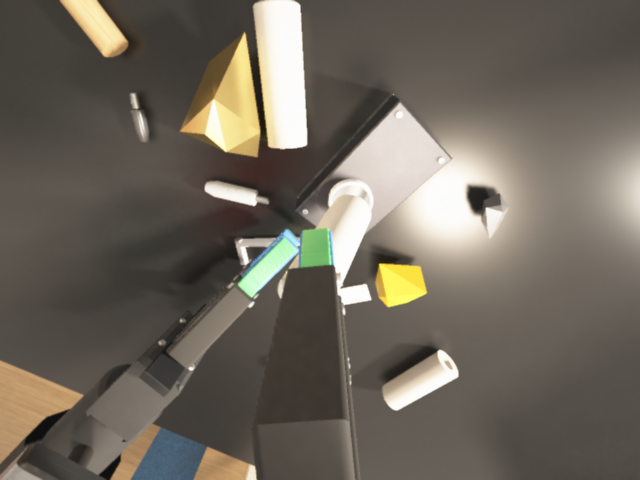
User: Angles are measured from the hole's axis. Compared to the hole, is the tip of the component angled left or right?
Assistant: Right.
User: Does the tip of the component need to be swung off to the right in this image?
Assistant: No.
